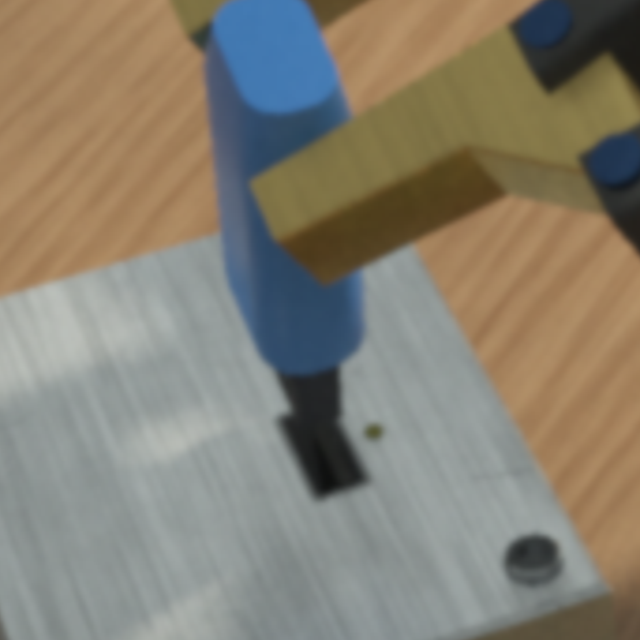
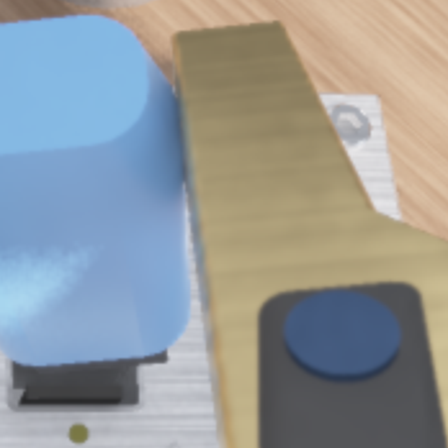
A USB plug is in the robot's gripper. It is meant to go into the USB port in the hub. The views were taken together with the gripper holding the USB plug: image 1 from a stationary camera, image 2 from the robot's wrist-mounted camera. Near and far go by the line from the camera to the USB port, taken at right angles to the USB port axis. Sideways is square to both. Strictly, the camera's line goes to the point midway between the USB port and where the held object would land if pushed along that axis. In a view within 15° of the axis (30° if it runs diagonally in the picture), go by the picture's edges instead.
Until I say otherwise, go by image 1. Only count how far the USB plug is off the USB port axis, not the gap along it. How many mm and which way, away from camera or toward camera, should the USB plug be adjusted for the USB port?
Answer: 0.8 mm toward the camera.

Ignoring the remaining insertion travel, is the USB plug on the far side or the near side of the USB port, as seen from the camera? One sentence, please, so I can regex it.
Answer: It is on the far side.

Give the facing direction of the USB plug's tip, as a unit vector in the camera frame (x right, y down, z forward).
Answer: [-0.04, 0.63, 0.78]

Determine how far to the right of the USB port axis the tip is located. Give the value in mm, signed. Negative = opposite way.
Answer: -0.8

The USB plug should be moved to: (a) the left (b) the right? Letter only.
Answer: b

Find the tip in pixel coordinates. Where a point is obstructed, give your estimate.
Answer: (301, 376)

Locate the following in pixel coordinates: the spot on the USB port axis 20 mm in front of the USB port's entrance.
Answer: (295, 292)

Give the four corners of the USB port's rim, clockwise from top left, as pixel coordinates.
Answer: (278, 418), (327, 403), (367, 482), (317, 498)

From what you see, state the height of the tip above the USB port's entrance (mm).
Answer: 9.1 mm

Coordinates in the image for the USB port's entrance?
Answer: (322, 450)

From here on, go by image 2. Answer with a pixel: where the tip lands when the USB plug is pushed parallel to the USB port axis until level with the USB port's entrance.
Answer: (84, 374)

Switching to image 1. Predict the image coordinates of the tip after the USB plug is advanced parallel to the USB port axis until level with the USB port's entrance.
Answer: (313, 446)

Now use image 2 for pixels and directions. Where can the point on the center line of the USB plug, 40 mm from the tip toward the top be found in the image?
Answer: (45, 153)

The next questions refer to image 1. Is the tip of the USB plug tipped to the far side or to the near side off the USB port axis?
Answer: Far side

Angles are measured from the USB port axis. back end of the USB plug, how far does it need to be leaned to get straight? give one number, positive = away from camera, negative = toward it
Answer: +15.0°

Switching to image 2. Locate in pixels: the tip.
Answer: (101, 345)

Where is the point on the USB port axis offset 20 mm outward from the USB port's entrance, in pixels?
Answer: (113, 313)

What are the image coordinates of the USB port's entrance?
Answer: (75, 380)

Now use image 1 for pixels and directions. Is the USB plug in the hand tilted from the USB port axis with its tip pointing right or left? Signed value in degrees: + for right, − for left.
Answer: -2.9

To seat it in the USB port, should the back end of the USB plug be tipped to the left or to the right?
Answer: left

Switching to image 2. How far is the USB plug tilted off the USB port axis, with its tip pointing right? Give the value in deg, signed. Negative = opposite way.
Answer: 13.0

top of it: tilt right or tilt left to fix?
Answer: right
